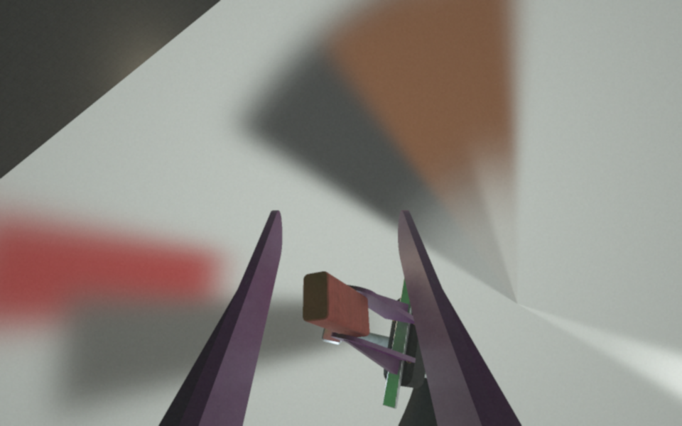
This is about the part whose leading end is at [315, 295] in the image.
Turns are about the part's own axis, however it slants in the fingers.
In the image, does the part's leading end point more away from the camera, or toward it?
Toward
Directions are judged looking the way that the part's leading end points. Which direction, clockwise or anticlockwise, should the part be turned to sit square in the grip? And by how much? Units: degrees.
Anticlockwise, 16 degrees
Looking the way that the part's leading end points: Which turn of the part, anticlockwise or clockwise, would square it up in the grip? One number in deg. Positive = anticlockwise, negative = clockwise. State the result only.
16
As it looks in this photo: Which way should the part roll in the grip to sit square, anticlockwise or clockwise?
Clockwise
